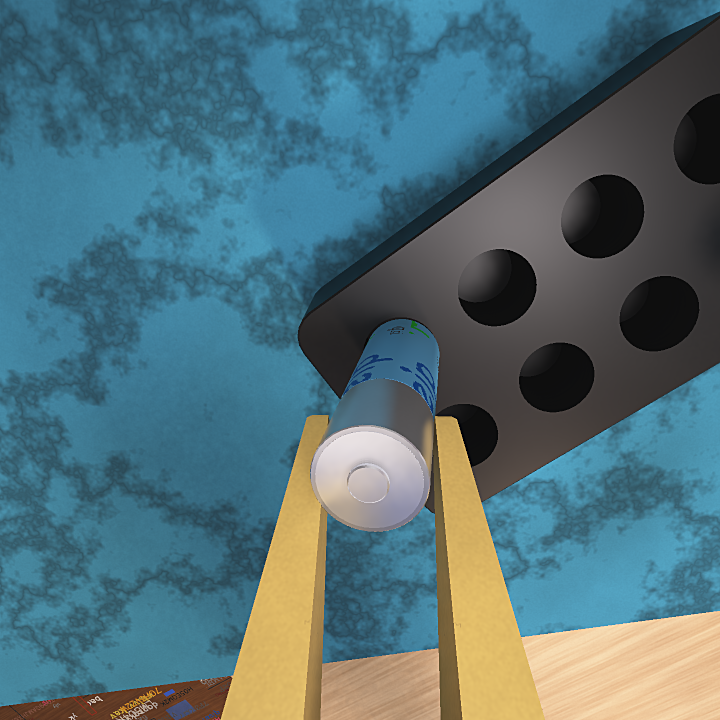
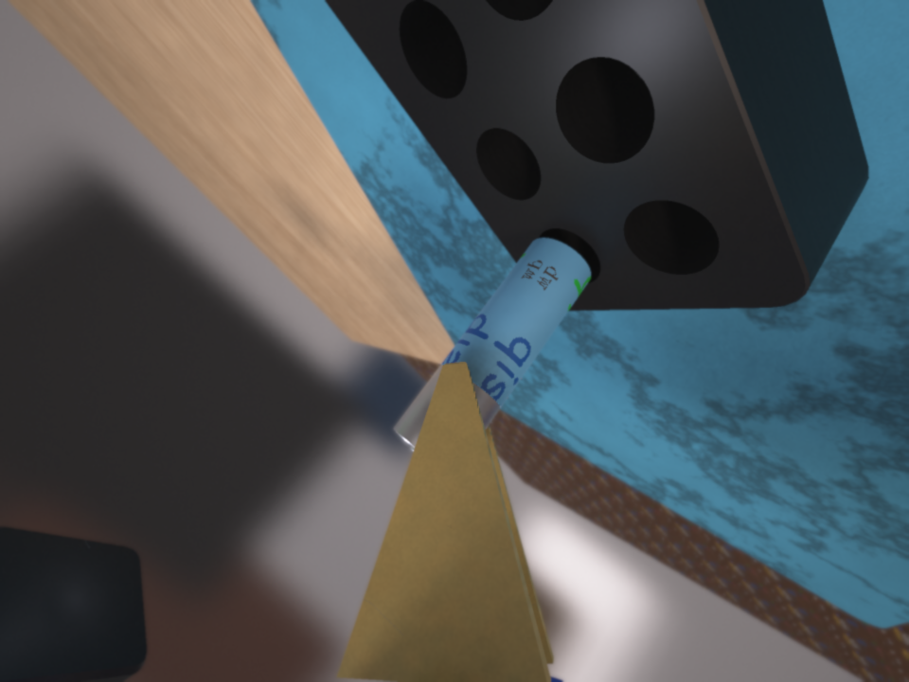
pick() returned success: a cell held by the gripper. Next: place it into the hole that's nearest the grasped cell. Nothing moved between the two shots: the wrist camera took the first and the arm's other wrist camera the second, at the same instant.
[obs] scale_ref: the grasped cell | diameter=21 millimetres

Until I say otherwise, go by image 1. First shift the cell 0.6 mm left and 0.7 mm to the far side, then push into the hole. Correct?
No. Swing the cell's rear end 7 degrees right, pivoting on its tip. Then make that move, and push it straight in.
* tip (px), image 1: (402, 354)
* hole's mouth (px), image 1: (400, 353)
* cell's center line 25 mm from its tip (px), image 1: (394, 385)
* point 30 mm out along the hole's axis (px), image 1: (405, 391)
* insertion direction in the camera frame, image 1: [0.03, -0.32, 0.95]
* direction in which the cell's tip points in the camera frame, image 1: [0.15, -0.32, 0.93]
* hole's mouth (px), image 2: (567, 257)
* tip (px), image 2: (560, 261)
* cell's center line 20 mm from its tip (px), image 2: (524, 311)
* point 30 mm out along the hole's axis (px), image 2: (510, 326)
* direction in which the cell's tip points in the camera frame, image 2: [0.59, -0.78, 0.19]
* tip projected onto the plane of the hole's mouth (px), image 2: (565, 255)
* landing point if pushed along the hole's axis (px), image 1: (402, 351)
